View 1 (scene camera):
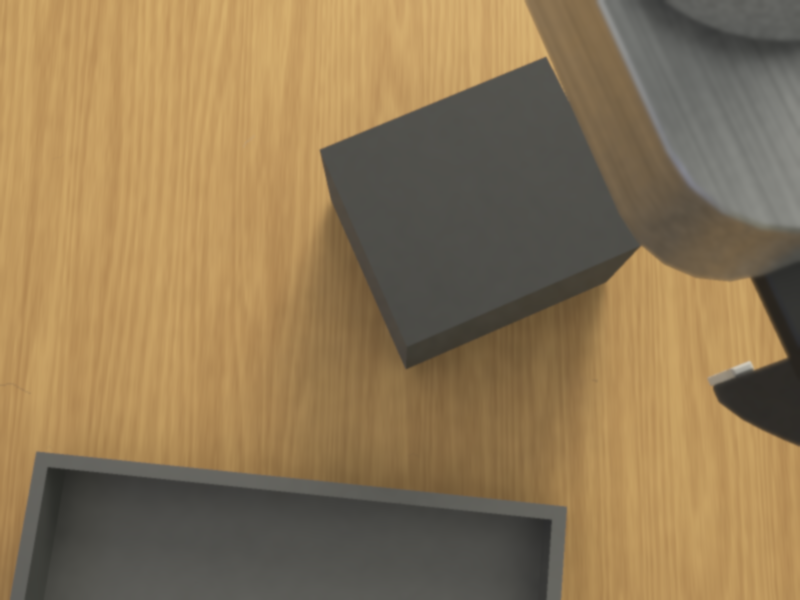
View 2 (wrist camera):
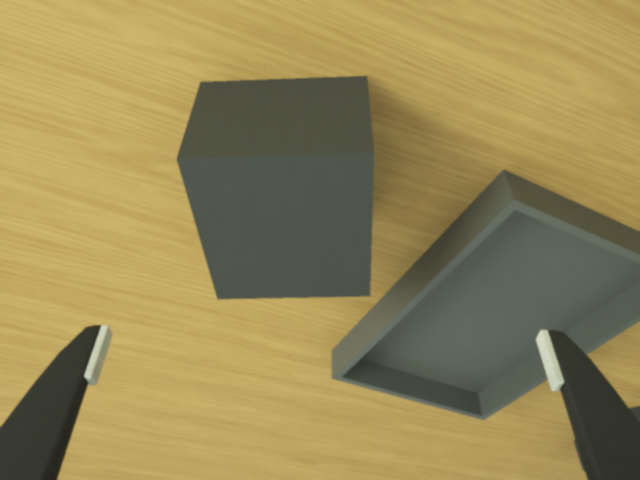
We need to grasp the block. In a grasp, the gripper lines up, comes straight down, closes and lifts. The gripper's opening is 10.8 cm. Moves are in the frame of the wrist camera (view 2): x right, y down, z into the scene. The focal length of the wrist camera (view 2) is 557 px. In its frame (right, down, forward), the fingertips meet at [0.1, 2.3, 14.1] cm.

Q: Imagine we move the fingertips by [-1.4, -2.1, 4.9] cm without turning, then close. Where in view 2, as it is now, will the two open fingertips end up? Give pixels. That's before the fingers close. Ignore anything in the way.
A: [124, 245] and [441, 248]

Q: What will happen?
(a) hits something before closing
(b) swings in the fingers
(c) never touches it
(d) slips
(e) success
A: c

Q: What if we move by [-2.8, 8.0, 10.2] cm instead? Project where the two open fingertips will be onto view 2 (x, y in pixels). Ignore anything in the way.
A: [135, 474] and [382, 478]
